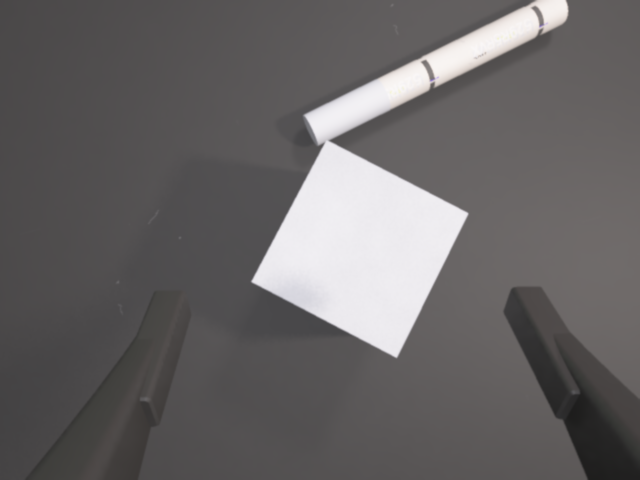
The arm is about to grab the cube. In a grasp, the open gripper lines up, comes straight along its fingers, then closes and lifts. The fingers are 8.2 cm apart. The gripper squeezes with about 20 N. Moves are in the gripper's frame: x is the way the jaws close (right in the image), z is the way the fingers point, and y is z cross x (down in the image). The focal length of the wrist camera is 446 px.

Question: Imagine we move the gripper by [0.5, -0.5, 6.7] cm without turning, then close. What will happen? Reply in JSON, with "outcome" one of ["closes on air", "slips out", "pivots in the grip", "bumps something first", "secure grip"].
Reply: {"outcome": "slips out"}

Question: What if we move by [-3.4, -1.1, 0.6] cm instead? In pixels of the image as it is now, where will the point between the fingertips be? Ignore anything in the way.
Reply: [215, 254]

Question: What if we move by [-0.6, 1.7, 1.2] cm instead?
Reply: [324, 314]

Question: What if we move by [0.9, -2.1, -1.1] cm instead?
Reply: [401, 265]

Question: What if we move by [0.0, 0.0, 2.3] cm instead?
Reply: [343, 248]
